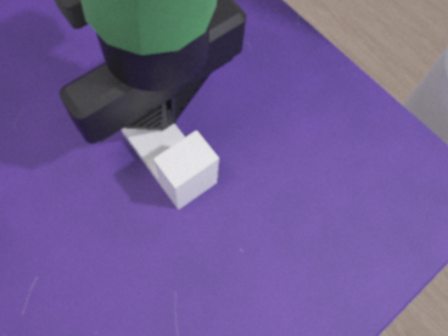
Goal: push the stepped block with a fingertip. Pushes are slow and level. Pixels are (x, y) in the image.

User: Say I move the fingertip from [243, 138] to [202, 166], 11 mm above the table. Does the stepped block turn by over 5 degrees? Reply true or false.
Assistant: true
